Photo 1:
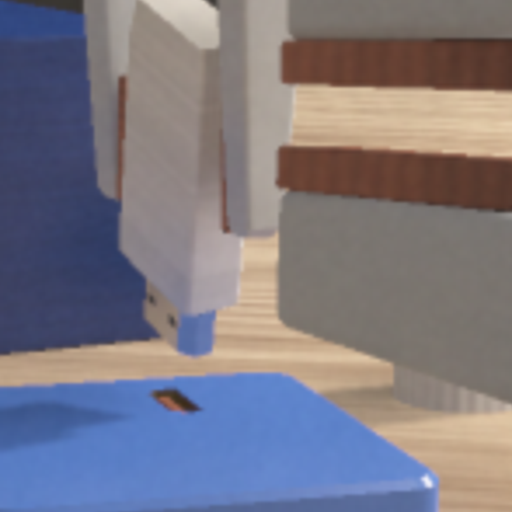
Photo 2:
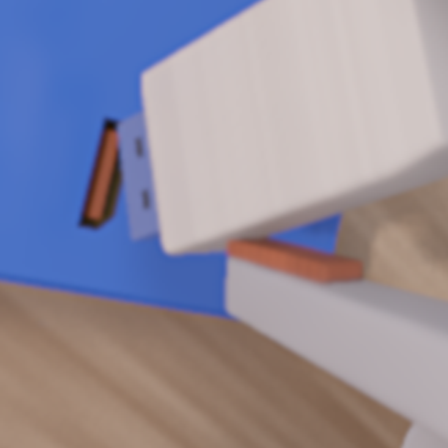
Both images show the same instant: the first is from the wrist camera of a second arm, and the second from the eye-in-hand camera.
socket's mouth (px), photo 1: (173, 400)
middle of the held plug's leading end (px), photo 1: (174, 332)
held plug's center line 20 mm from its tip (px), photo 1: (182, 208)
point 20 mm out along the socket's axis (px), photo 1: (175, 260)
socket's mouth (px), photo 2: (107, 175)
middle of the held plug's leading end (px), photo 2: (139, 182)
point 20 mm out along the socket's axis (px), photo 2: (178, 190)
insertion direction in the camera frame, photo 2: [-0.53, -0.03, 0.85]
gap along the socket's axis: 9.7 mm
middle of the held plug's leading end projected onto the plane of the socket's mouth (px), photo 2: (107, 175)
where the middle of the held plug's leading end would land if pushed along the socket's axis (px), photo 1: (173, 400)
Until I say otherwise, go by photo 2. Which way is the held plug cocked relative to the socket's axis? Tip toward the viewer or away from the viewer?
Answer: toward
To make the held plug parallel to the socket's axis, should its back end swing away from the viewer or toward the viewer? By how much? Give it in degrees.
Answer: 4 degrees toward
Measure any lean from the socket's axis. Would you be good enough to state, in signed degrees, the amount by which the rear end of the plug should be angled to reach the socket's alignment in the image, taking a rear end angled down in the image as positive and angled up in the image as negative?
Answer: +20°
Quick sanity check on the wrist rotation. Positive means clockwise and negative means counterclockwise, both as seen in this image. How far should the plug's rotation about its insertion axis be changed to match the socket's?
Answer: 13°
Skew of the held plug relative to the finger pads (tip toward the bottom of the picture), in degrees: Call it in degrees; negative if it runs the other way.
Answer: +19
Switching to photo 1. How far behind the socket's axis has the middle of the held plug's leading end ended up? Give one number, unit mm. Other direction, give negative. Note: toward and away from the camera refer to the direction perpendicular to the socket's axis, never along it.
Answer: 0.0
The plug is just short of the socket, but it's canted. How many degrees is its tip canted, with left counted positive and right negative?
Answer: +2°
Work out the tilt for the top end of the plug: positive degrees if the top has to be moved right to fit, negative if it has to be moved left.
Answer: -2°
